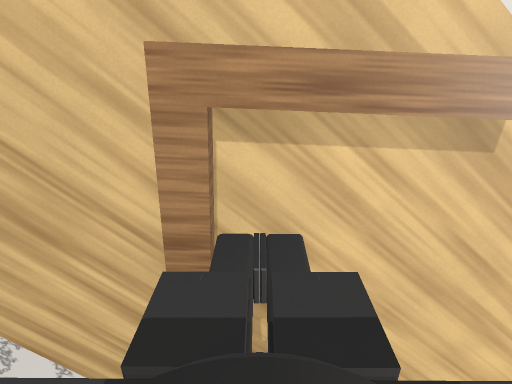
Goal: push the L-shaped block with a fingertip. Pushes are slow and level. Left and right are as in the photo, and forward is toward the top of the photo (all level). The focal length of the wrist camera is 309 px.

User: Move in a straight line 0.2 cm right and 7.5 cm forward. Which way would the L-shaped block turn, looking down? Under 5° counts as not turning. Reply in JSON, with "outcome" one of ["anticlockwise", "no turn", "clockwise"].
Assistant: {"outcome": "no turn"}

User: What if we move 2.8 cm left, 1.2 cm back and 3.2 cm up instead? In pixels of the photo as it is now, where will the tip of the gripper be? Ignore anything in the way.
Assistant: (168, 340)
